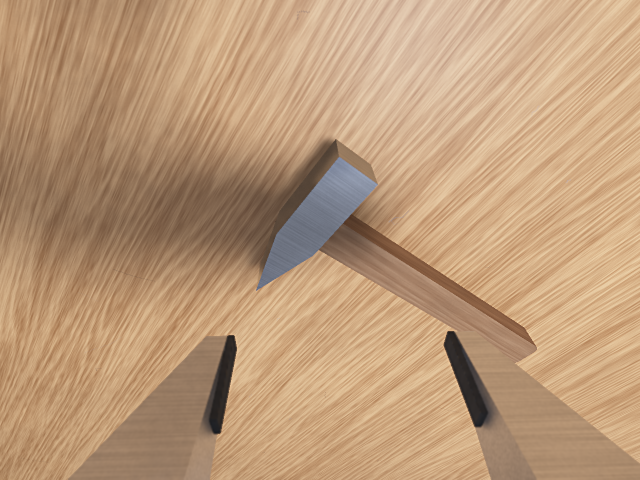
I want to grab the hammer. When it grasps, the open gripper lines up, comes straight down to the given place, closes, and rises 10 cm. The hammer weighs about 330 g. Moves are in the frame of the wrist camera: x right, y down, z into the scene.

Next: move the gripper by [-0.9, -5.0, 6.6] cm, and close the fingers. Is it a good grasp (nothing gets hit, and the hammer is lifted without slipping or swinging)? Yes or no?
Yes
